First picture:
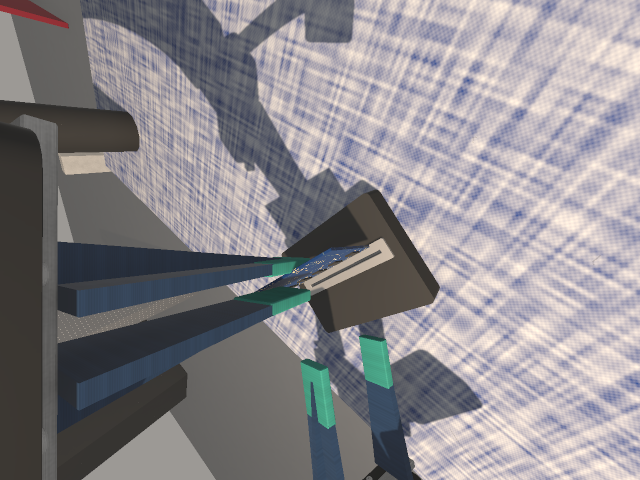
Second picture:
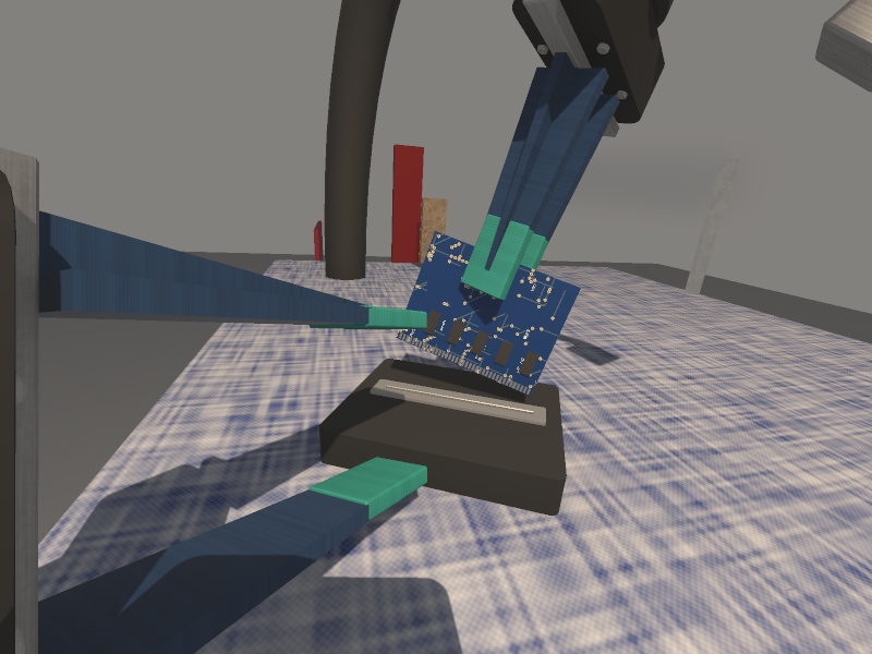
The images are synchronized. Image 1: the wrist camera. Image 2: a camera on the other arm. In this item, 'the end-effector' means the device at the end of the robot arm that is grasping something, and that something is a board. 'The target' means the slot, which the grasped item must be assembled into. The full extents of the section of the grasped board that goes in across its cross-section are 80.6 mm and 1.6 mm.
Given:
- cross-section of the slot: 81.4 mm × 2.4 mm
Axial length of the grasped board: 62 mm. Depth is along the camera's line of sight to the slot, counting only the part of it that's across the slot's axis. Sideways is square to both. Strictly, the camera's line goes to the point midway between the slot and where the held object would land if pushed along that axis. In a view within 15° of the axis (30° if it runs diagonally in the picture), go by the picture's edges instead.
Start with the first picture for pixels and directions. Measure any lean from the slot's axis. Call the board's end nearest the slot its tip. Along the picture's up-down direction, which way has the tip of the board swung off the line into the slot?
Downward
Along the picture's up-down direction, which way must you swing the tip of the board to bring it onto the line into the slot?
Upward
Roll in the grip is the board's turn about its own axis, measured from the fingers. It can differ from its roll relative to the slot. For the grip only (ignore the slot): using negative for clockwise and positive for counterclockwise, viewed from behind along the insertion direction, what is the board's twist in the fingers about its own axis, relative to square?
28°
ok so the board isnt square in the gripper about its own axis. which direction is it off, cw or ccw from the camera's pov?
ccw
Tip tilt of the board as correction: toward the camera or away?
As correction, the tip should be tilted 17° toward the camera.
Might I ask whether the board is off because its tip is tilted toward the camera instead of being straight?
No
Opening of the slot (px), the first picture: [341, 271]
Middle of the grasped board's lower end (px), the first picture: [324, 270]
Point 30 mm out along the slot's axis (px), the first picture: [320, 287]
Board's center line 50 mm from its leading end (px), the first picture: [286, 279]
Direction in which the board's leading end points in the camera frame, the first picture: [0.48, 0.00, 0.88]
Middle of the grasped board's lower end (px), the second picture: [461, 366]
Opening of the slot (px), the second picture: [456, 399]
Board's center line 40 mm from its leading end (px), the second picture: [489, 298]
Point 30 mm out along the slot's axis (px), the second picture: [461, 348]
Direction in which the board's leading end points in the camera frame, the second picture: [-0.36, 0.91, 0.20]
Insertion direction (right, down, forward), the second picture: [-0.07, 0.94, 0.34]
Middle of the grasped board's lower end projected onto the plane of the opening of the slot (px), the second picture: [459, 392]
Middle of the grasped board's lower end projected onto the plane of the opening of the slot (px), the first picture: [335, 262]
